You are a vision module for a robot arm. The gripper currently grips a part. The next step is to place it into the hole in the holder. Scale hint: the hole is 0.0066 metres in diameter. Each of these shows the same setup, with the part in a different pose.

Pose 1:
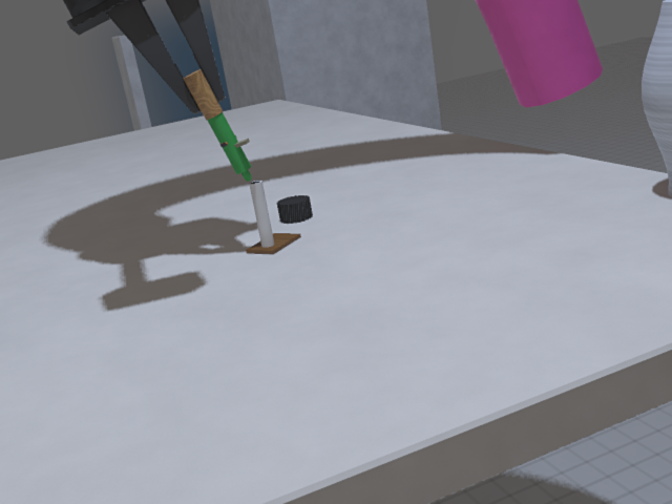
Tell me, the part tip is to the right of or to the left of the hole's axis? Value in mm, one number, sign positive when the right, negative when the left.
-4
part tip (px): [249, 180]
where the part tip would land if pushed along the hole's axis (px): [250, 184]

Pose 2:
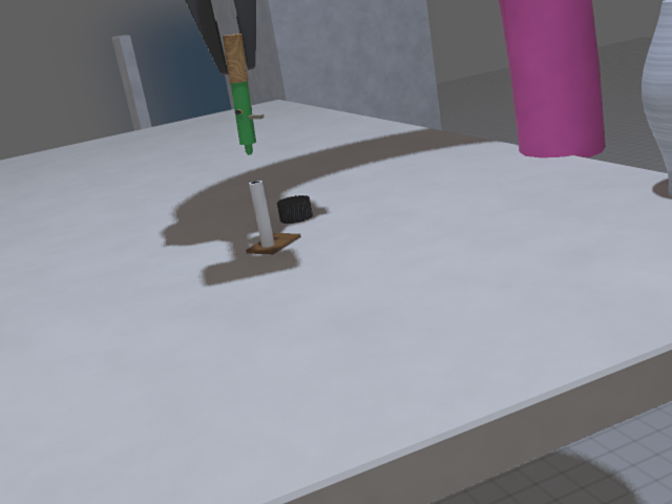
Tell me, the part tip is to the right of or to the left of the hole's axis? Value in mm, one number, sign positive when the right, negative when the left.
0
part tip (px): [249, 154]
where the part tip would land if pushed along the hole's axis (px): [255, 181]

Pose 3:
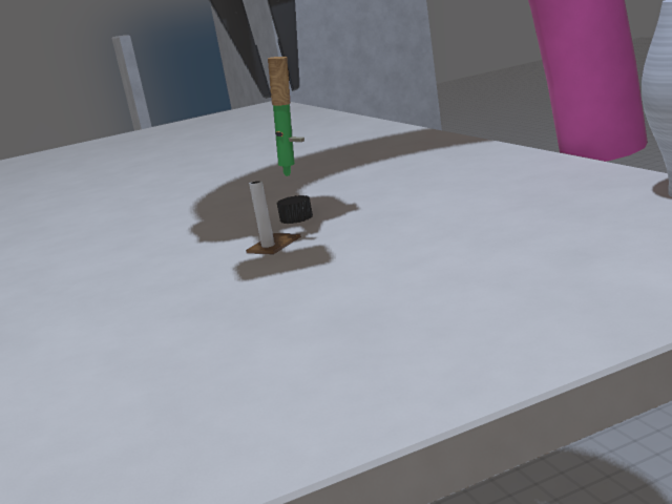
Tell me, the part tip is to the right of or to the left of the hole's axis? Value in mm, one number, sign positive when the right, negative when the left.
23
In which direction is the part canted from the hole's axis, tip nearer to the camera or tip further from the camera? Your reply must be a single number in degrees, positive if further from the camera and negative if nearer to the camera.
2
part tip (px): [287, 175]
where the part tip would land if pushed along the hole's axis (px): [287, 176]

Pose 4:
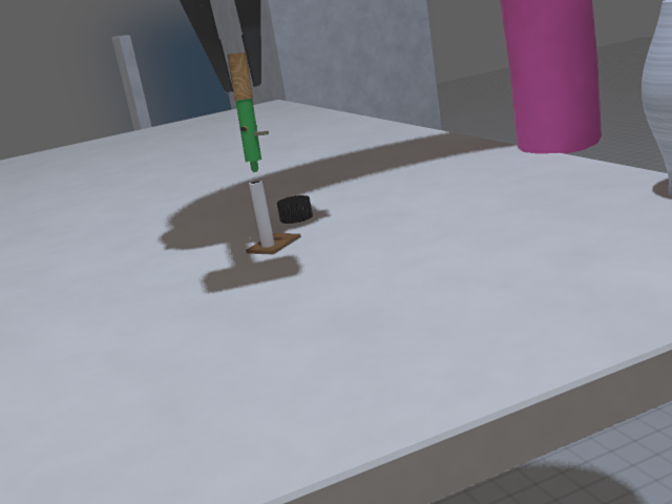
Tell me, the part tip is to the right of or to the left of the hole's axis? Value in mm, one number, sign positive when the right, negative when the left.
1
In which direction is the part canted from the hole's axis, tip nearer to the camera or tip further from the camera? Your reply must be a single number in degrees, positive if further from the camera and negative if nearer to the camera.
-6
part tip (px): [255, 172]
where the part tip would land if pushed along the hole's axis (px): [257, 181]

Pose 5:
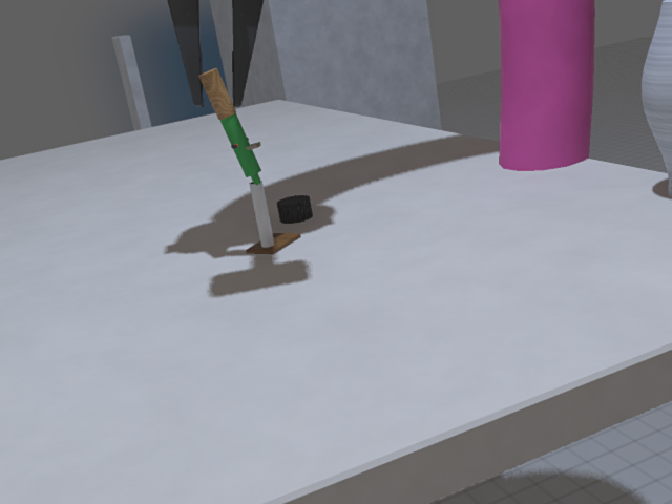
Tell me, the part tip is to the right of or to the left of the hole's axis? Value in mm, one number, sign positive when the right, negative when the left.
2
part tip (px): [258, 184]
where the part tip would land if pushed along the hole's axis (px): [258, 186]
